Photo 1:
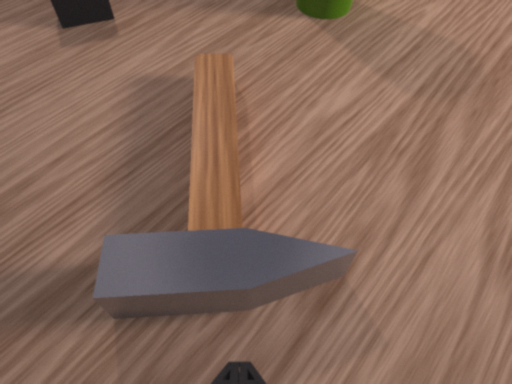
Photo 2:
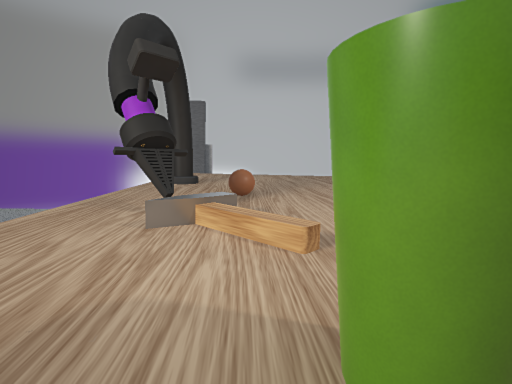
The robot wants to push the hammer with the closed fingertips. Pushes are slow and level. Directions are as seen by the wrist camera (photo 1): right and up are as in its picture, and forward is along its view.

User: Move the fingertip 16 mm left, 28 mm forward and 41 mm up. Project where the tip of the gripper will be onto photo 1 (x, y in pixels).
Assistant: (207, 258)

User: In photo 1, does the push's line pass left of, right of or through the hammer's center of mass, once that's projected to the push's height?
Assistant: Through it

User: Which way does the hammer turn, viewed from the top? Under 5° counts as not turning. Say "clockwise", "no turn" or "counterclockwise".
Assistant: no turn

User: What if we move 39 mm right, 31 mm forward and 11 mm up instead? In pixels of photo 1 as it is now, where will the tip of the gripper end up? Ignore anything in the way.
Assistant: (326, 321)

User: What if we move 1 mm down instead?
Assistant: (239, 380)
